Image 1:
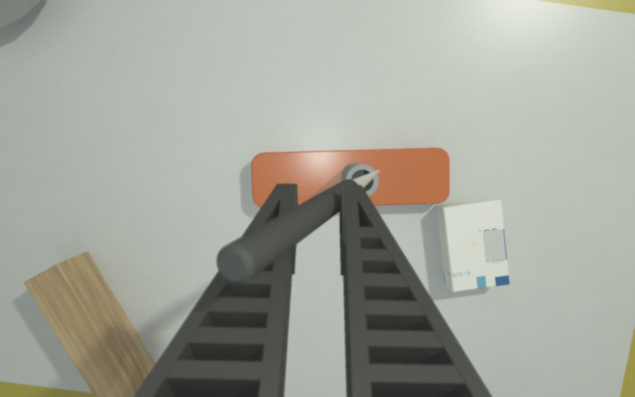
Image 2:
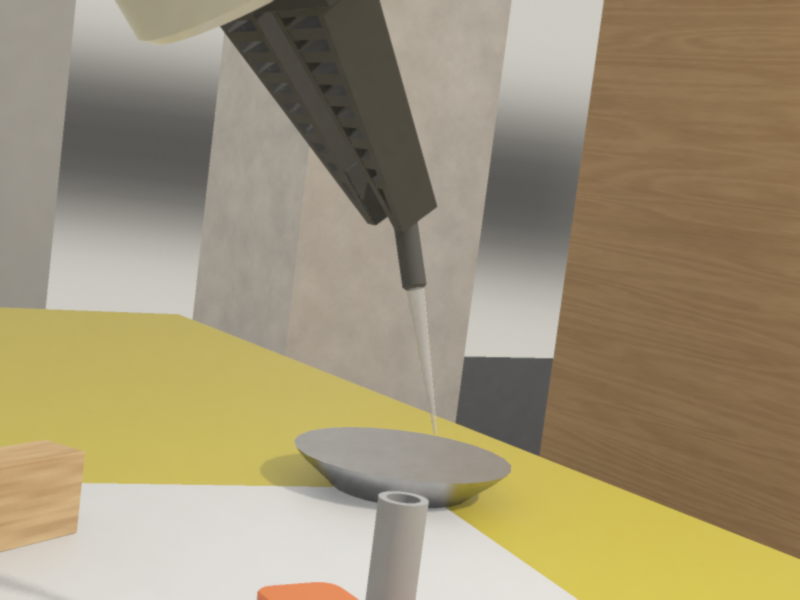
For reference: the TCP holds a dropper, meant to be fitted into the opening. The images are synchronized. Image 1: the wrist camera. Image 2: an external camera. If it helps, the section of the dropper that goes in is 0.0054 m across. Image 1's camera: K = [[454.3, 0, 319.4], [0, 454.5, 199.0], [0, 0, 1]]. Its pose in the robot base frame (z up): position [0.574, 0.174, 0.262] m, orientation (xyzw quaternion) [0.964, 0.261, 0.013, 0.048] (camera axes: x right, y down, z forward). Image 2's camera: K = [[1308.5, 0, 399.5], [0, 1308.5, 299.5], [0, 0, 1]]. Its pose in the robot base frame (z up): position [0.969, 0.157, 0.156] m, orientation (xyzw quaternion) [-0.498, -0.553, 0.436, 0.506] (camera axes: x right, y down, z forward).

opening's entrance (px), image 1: [362, 180]
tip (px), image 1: [378, 171]
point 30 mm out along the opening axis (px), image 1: [369, 185]
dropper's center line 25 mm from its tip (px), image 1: [363, 181]
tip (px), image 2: [435, 433]
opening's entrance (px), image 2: [403, 498]
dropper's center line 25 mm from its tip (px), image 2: [423, 348]
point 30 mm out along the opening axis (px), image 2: [416, 397]
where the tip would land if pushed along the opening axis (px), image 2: [426, 502]
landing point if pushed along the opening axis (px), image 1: [372, 169]
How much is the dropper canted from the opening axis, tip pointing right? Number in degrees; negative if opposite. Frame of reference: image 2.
16
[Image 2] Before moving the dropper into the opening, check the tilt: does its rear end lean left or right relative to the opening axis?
left
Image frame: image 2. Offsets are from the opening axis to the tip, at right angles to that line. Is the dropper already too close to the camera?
Yes
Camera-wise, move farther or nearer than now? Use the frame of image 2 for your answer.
Farther
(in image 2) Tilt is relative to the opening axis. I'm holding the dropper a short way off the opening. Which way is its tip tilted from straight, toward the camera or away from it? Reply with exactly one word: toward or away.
toward
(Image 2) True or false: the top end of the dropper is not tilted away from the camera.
False
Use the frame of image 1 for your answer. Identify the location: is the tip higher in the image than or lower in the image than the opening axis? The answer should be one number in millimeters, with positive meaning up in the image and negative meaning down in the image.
5.1
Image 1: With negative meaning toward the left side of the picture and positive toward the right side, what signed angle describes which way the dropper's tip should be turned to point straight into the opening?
-19°
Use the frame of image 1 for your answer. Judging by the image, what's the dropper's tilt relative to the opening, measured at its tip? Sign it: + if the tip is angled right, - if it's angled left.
19°
